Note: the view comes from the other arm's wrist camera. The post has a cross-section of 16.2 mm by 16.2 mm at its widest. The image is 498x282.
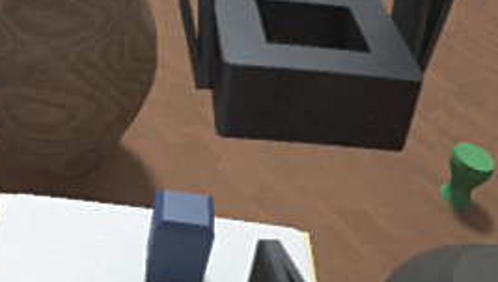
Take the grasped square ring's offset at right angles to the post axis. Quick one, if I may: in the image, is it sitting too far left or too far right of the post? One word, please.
right
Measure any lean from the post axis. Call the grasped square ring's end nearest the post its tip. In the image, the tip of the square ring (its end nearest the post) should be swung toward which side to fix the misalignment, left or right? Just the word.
left
